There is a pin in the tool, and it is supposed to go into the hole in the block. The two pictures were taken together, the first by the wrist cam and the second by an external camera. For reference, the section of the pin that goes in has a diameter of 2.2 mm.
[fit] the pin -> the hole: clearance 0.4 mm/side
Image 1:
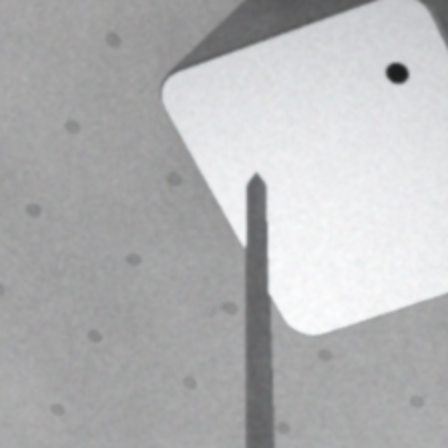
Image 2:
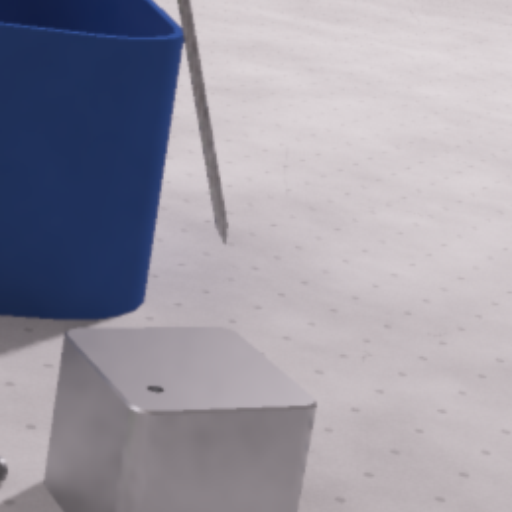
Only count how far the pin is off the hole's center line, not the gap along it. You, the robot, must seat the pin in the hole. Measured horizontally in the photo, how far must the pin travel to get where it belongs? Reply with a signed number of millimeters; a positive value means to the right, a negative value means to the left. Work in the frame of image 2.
-8.0 mm
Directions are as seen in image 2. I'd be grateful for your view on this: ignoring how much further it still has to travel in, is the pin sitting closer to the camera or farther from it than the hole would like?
farther
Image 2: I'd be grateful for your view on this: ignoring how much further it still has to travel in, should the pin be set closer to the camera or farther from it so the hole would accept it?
closer
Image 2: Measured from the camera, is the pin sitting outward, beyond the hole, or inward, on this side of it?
Outward
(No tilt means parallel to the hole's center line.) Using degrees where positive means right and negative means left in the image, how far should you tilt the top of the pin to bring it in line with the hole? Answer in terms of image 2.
18°
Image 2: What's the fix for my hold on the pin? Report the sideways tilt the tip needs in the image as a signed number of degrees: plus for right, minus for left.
-18°
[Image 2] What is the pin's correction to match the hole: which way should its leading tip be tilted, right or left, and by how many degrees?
Left, 18 degrees
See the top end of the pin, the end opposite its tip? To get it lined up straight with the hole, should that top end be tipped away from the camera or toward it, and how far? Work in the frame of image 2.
Toward the camera, 2 degrees.
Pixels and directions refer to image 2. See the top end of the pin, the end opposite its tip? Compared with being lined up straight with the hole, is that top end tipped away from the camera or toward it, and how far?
Away from the camera, 2 degrees.
